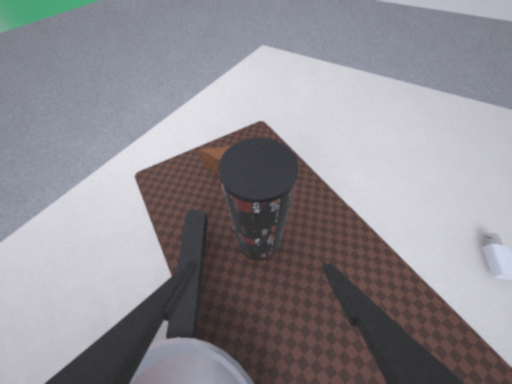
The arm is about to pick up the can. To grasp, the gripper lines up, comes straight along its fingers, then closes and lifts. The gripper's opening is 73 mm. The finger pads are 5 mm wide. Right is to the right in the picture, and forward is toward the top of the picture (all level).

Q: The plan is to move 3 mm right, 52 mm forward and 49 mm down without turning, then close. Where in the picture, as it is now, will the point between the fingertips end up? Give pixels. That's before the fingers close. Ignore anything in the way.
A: [262, 220]

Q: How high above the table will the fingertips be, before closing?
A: 65 mm

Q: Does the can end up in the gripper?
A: Yes.

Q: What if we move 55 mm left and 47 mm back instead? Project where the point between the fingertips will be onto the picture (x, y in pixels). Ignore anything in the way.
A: [142, 369]

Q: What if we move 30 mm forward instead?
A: [259, 219]

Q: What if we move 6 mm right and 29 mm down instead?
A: [269, 275]

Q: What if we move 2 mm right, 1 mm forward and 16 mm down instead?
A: [262, 269]
